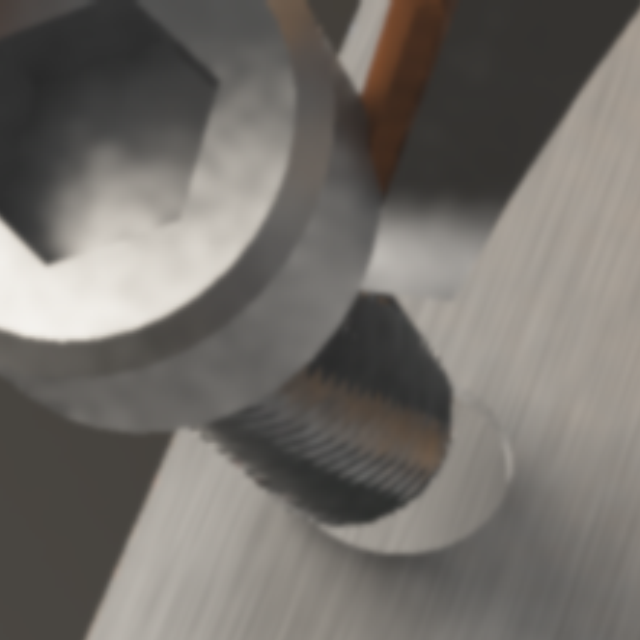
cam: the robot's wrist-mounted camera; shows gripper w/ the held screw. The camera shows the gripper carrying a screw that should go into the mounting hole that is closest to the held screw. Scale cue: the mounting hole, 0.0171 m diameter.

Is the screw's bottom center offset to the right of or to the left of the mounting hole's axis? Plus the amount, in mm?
3.7 mm left
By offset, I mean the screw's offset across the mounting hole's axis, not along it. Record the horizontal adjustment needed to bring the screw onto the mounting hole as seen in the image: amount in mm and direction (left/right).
3.7 mm right
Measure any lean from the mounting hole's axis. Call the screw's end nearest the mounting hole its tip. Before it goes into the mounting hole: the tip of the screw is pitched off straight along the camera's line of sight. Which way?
Away from the lens
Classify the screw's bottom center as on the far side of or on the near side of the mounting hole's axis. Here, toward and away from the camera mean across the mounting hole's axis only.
near side
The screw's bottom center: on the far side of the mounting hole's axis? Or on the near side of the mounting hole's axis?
near side
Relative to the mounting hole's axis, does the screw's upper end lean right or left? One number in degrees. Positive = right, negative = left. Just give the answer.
-12
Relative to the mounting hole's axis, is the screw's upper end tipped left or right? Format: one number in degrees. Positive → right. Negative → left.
-12
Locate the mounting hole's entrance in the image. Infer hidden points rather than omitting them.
(397, 459)
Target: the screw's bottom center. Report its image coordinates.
(351, 424)
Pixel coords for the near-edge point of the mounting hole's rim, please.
(385, 552)
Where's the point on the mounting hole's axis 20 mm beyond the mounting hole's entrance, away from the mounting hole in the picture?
(421, 291)
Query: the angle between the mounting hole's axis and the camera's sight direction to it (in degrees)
36
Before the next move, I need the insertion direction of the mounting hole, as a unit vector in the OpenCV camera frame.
[0.08, 0.45, 0.89]
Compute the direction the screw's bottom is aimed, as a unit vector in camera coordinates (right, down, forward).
[0.35, 0.07, 0.93]
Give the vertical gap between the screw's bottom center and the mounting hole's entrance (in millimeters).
6.4
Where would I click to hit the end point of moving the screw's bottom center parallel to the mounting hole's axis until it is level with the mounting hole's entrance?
(345, 474)
